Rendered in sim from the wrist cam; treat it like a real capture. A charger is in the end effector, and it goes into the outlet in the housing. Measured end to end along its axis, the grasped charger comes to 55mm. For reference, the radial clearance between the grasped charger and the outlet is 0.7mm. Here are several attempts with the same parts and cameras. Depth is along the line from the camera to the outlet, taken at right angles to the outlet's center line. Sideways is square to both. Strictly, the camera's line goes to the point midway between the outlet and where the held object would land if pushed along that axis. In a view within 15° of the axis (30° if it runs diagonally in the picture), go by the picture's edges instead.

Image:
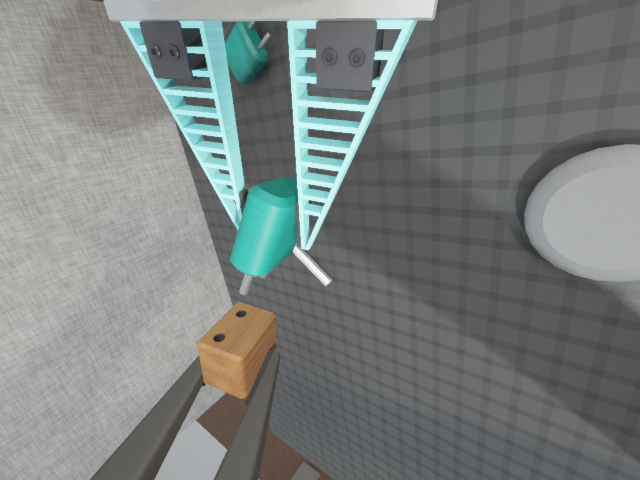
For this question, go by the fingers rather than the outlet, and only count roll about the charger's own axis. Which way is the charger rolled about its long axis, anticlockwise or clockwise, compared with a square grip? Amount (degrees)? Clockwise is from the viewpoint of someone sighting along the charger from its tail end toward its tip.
anticlockwise, 1°
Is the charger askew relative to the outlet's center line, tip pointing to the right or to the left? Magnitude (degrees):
left, 17°
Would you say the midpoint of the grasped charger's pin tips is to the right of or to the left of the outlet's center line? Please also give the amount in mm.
right, 13 mm
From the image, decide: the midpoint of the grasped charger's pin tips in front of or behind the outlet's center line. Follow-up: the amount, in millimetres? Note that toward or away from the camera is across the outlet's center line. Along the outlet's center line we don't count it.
behind, 5 mm
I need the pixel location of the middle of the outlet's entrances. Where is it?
[230, 325]
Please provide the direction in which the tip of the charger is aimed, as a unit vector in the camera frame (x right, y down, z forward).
[-0.35, 0.84, 0.42]

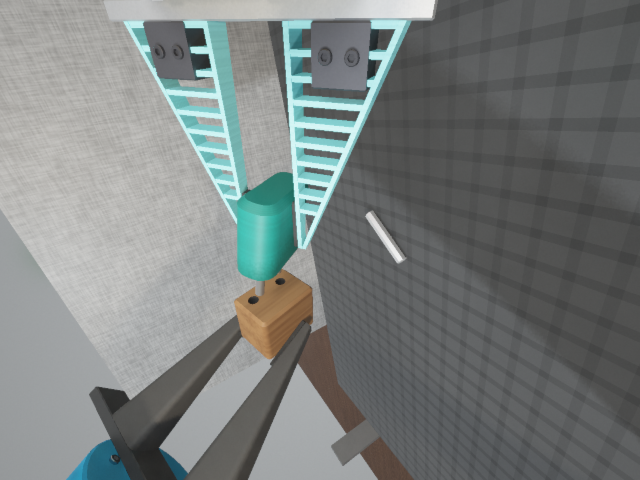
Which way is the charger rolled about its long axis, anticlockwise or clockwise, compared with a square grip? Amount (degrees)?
0°
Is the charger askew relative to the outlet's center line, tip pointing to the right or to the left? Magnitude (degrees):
left, 9°
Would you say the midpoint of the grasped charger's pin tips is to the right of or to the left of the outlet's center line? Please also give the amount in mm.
right, 2 mm
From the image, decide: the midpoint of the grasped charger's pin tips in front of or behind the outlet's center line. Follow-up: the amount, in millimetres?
in front, 1 mm
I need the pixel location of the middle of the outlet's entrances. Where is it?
[267, 290]
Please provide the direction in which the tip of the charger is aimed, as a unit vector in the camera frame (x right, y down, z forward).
[-0.15, 0.81, 0.57]

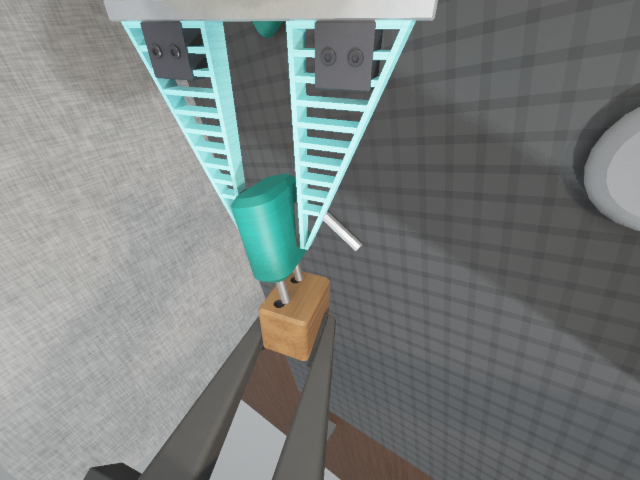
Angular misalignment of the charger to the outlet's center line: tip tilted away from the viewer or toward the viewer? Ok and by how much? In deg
toward, 11°
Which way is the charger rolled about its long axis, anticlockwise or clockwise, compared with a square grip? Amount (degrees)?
anticlockwise, 5°
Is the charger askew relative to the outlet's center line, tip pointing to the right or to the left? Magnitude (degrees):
right, 10°
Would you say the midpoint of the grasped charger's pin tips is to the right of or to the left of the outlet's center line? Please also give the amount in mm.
right, 3 mm
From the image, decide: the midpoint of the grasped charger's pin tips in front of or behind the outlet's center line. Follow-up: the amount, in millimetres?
in front, 3 mm
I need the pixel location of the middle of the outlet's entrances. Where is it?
[287, 291]
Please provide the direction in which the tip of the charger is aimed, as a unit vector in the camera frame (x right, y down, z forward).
[0.19, 0.89, 0.41]

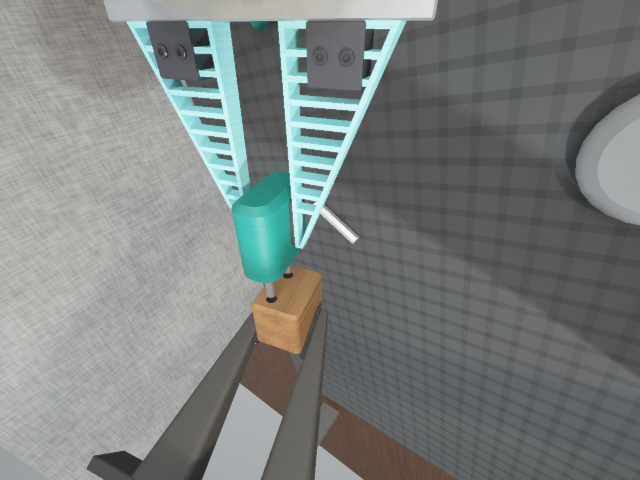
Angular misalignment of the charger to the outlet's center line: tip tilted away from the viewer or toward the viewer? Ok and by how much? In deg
0°
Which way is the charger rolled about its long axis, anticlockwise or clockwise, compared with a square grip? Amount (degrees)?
0°
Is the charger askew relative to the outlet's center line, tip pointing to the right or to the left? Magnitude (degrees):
0°
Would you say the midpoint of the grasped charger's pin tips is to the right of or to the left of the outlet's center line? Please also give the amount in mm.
0 mm
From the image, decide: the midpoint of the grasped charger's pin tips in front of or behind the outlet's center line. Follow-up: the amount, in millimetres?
0 mm
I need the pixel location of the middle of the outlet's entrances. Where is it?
[280, 286]
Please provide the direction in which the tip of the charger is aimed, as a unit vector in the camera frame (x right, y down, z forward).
[0.00, 0.81, 0.58]

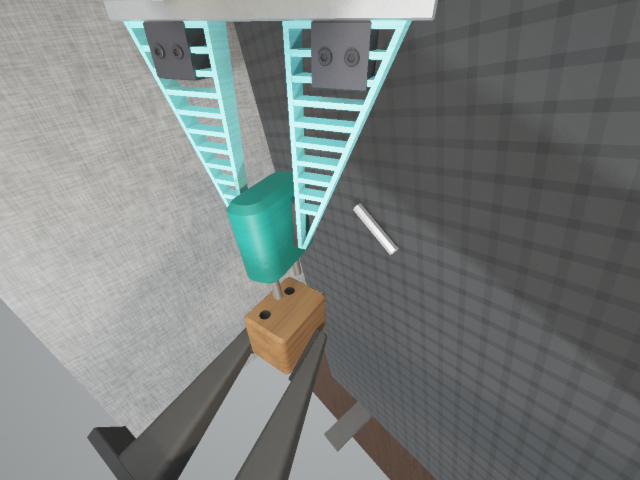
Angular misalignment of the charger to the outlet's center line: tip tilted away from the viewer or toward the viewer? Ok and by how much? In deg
toward, 6°
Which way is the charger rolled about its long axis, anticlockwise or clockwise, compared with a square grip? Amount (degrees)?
clockwise, 6°
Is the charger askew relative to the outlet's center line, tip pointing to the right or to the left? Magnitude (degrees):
right, 5°
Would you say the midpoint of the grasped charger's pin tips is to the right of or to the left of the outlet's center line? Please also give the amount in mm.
right, 7 mm
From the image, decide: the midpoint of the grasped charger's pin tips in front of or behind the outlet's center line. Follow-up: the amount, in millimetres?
behind, 7 mm
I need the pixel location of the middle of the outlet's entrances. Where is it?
[277, 302]
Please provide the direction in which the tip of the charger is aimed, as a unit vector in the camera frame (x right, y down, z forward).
[0.12, 0.83, 0.54]

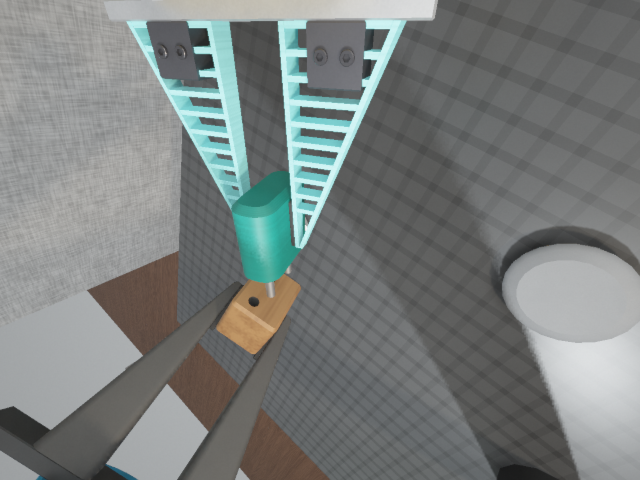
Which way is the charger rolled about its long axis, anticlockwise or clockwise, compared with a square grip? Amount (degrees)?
0°
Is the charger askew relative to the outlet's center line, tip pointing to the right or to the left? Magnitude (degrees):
right, 30°
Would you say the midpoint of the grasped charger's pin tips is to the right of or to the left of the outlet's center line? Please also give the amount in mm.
right, 5 mm
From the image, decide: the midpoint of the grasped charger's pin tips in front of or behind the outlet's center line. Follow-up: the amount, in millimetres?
behind, 6 mm
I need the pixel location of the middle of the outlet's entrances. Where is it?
[262, 289]
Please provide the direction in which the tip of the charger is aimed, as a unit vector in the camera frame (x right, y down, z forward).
[0.00, 0.81, 0.58]
